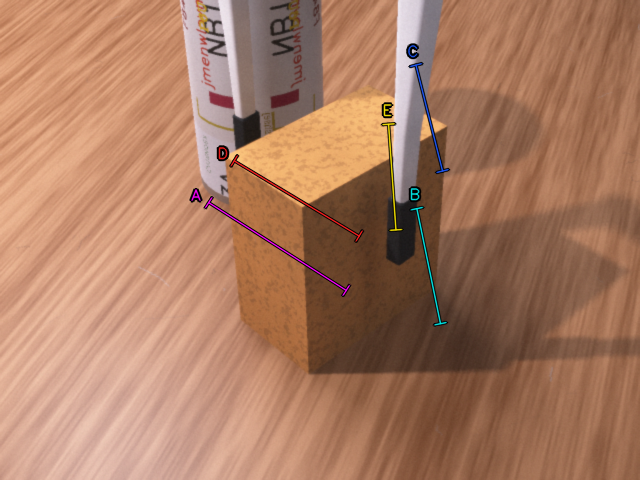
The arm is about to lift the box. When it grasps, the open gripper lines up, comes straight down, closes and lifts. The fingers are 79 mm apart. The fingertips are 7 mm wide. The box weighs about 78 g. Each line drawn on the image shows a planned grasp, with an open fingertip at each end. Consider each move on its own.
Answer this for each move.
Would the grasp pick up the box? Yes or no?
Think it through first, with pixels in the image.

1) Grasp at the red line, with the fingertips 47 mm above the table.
Open fingertips: (234, 160) and (359, 236)
Way in: a finger hits the box at (353, 160).
Answer: No

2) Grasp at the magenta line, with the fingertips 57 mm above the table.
Open fingertips: (208, 202) and (346, 290)
Way in: clear.
The fingers overlap it by 30 mm from their tips.
Width at the pads: 45 mm
Once gripped, the pads press on it head-on.
Weight: about 78 g
Center of mass: (338, 227), 38 mm horizontally from the middle of where it's gripped
The pads can hold that.
Answer: Yes
